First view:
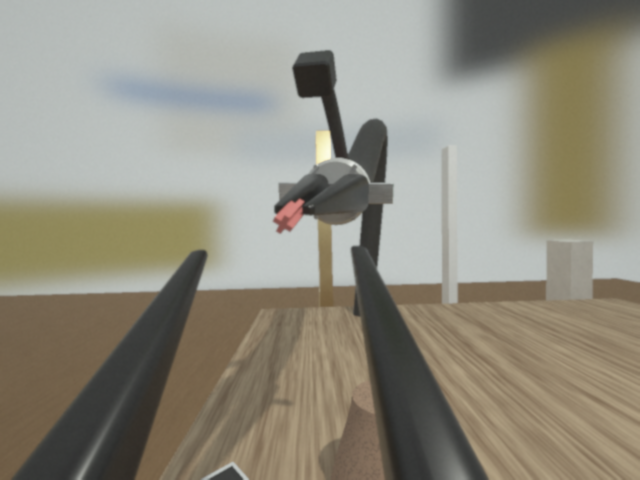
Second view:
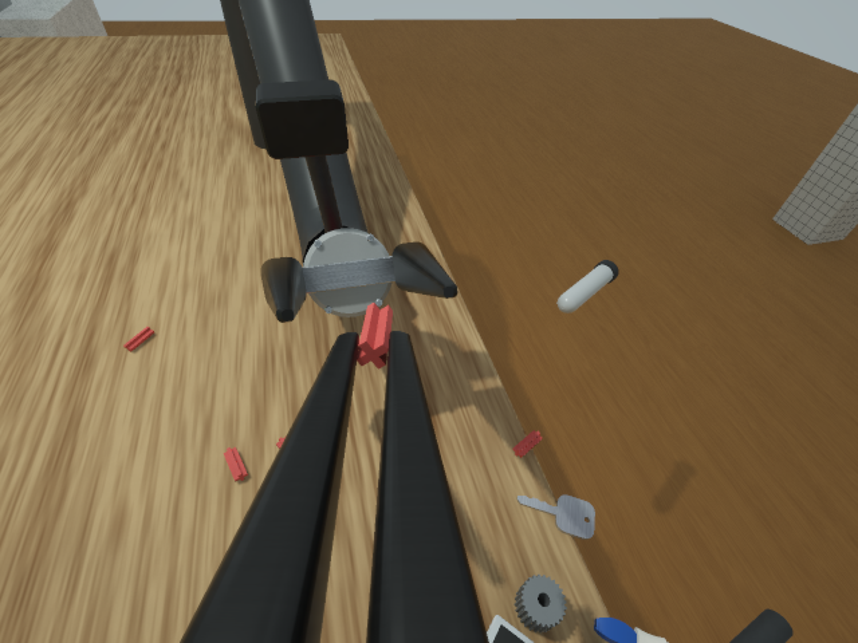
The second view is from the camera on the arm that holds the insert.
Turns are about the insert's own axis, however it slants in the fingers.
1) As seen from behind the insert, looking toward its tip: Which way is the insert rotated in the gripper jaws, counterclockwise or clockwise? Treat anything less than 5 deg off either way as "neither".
counterclockwise
